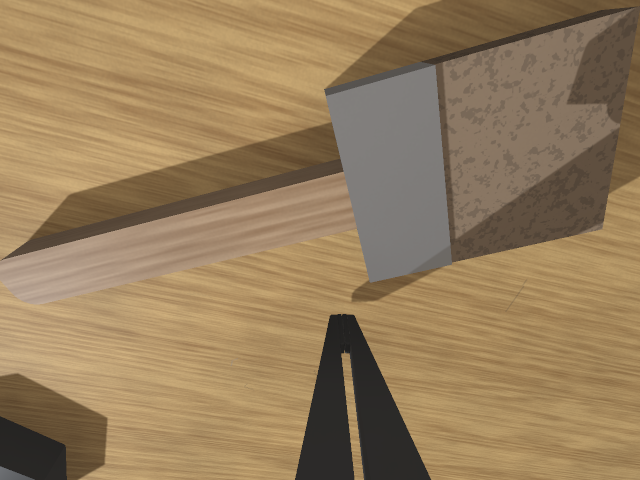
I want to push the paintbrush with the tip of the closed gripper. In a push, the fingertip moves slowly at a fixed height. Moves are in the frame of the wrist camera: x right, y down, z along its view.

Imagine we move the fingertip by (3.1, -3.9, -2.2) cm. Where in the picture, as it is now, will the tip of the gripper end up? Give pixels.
(446, 207)

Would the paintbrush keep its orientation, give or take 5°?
No

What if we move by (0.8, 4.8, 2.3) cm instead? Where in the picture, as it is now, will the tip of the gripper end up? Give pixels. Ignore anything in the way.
(357, 416)

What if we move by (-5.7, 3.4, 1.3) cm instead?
(201, 393)
